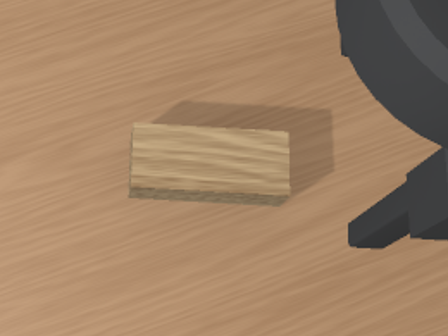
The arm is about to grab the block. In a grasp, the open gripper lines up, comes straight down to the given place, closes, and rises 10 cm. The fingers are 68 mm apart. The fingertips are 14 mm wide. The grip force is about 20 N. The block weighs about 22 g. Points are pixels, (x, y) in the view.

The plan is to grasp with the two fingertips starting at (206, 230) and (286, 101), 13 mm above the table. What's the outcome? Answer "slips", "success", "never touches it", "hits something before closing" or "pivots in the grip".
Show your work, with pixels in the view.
Way in: clear.
The fingers overlap it by 8 mm from their tips.
Width at the pads: 38 mm
Once gripped, the pads press on it about 10° from head-on.
Weight: about 22 g
Center of mass: (207, 165), 16 mm horizontally from the middle of where it's gripped
The pads can hold that.
Answer: success
